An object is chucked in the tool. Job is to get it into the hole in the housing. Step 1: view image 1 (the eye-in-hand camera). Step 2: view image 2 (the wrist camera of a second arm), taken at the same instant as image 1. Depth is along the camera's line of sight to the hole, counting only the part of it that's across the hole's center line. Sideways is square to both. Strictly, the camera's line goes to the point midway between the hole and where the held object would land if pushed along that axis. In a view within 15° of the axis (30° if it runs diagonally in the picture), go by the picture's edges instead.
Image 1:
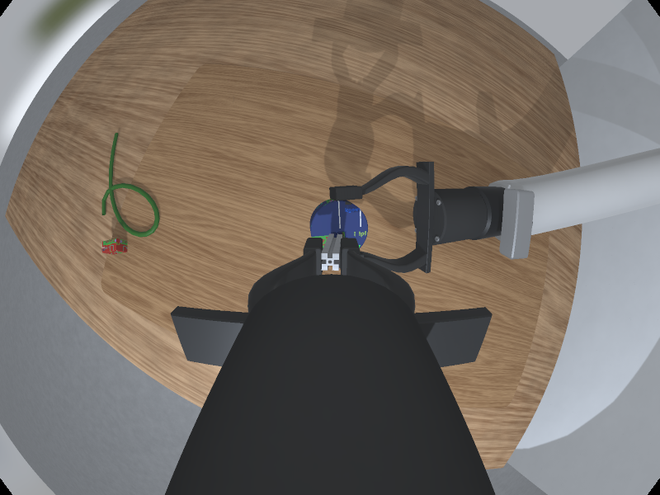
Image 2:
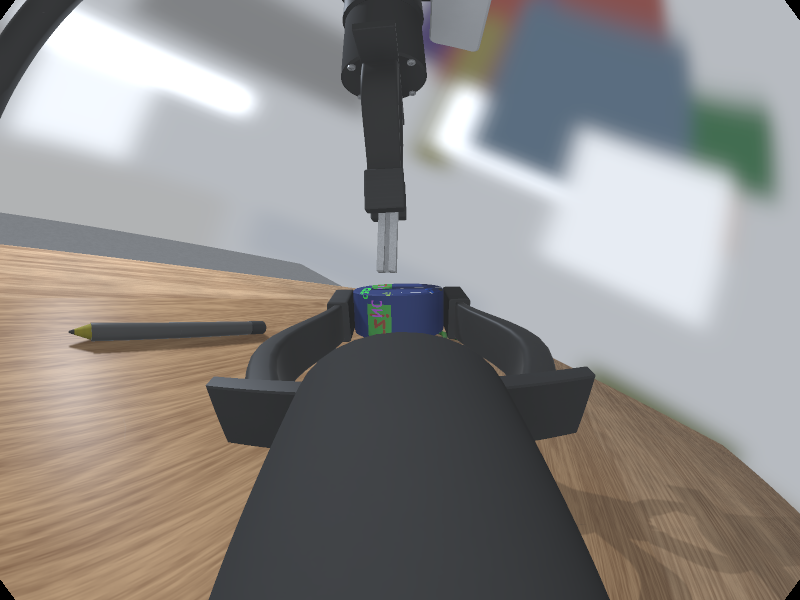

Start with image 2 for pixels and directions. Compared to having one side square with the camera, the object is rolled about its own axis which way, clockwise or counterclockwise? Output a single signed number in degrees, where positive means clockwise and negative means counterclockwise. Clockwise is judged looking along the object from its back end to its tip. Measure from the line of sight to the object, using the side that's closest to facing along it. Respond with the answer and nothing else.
6

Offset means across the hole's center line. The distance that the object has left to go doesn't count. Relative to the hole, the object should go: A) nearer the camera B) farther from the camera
A

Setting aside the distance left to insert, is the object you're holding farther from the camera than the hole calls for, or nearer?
Farther

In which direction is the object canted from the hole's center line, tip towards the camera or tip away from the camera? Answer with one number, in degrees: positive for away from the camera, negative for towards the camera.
-11

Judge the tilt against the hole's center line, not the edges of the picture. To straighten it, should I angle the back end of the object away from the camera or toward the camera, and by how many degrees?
Toward the camera, 11 degrees

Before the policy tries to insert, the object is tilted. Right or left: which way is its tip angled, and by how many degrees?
Left, 3 degrees

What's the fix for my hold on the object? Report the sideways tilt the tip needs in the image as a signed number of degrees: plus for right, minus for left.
3°
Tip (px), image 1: [335, 240]
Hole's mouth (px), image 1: [339, 239]
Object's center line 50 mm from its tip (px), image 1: [330, 260]
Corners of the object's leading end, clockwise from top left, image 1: [329, 233], [342, 234], [342, 246], [329, 246]
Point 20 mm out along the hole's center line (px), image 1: [342, 246]
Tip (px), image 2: [386, 271]
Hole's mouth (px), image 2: [384, 288]
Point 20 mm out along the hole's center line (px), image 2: [382, 250]
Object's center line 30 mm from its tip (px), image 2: [388, 217]
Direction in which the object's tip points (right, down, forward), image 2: [-0.02, 1.00, -0.03]
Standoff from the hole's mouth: 0.8 cm
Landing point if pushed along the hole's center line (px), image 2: [387, 287]
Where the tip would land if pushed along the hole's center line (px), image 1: [334, 237]
